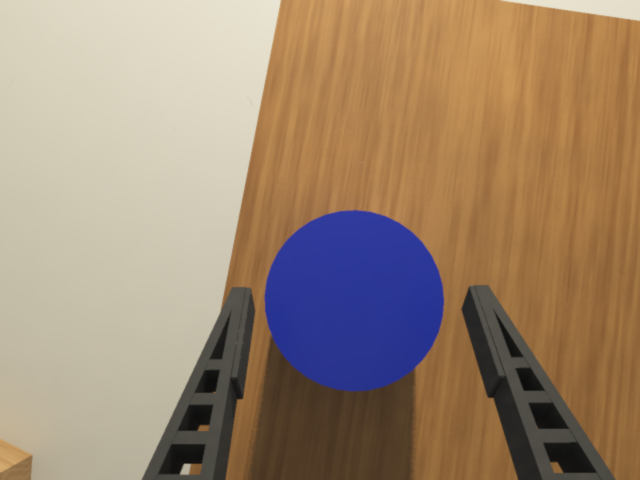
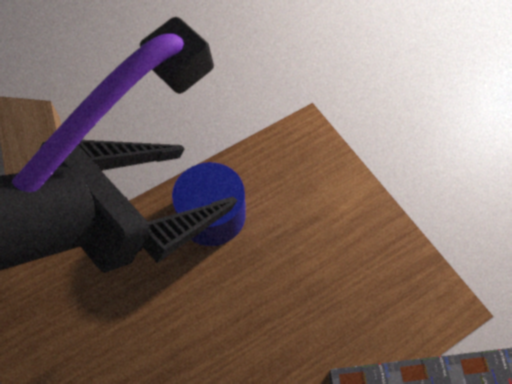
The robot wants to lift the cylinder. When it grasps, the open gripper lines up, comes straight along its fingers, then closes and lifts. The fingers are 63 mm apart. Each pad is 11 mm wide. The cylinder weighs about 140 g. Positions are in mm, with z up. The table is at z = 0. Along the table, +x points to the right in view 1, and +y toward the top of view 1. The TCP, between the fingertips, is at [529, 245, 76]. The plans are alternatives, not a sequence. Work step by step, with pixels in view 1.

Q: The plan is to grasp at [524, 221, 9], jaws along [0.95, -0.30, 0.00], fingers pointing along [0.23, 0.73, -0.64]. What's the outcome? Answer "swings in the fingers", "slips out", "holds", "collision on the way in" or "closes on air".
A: Open fingertips: [268, 328] and [402, 371]
Their height above the table: 9 mm
Way in: clear.
The fingers overlap it by 16 mm from their tips.
They meet a corner or a slope.
That's too steep for friction to hold.
Answer: slips out

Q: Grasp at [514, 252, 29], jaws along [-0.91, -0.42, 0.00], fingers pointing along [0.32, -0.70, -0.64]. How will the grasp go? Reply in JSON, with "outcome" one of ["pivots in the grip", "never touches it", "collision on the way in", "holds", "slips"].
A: Open fingertips: [240, 311] and [380, 246]
Their height above the table: 29 mm
Way in: a finger hits the cylinder at [373, 213].
Answer: {"outcome": "collision on the way in"}

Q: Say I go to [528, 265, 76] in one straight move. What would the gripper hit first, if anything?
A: Path of the gripper's tip: [358, 298] to [353, 229]
Height above the table: 76 mm to 76 mm
Nothing is in the way.
Answer: Nothing
